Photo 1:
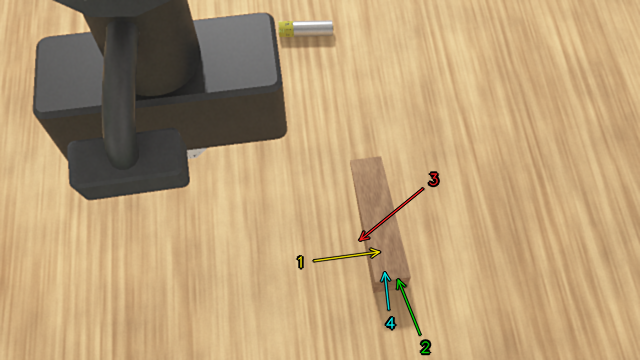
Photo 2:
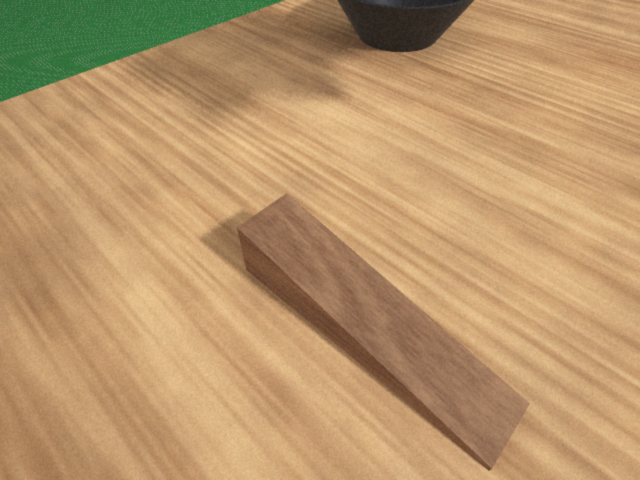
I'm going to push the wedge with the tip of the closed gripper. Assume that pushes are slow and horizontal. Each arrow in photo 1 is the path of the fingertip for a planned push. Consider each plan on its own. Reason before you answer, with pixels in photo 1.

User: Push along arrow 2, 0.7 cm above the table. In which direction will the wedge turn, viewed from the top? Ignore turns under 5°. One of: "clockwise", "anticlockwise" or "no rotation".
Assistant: Center of mass: (381, 235)
Path: (420, 334) to (398, 280)
The line of the push goes through the center of mass.
That leaves almost no lever to turn it.
Answer: no rotation

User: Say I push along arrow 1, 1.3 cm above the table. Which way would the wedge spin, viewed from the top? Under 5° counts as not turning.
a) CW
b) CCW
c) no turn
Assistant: Center of mass: (381, 235)
Path: (313, 260) to (379, 252)
Looking along the push, its line passes 1.5 cm right of the center of mass.
Pushing on the right turns it counterclockwise.
Answer: b
